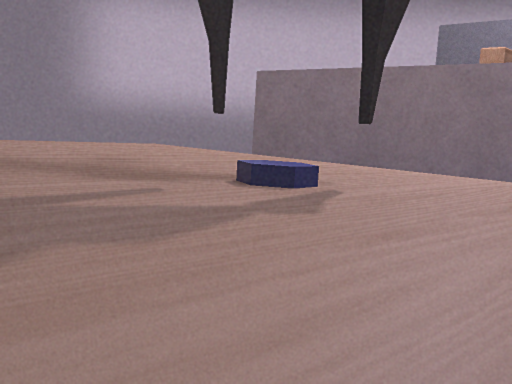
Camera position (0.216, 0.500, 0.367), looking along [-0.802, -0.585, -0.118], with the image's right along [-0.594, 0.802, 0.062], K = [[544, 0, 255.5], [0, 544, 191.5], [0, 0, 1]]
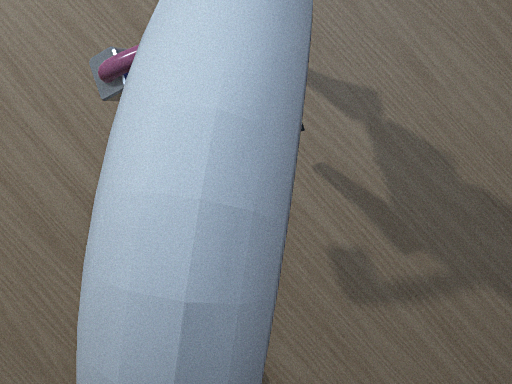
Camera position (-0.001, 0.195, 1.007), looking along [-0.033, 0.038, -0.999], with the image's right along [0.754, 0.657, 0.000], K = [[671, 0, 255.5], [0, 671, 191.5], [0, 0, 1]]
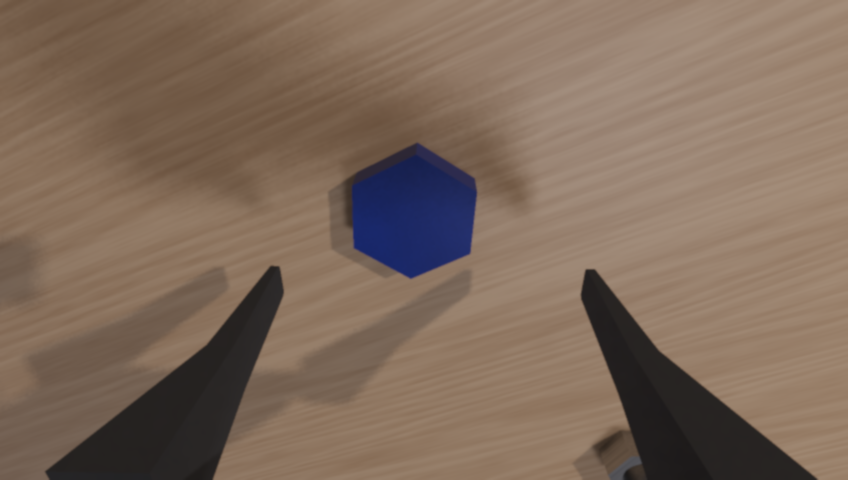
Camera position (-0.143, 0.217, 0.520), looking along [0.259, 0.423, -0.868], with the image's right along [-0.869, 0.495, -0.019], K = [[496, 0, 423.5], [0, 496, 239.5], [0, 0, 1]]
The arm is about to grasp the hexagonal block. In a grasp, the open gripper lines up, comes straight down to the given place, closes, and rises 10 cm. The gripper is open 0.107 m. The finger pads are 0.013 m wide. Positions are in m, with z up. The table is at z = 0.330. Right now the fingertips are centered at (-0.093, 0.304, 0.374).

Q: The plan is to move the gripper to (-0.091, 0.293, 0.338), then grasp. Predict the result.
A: It's held firmly, and lifts cleanly.

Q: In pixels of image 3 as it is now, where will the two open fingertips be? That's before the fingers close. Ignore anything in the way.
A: (284, 212) and (545, 214)

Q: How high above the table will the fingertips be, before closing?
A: 0.008 m

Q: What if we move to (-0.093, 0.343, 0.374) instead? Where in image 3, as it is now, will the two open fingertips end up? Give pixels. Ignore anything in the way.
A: (342, 350) and (618, 354)

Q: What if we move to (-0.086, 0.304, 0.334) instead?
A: (292, 233) and (541, 235)

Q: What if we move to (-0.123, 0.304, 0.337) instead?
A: (365, 198) and (630, 200)
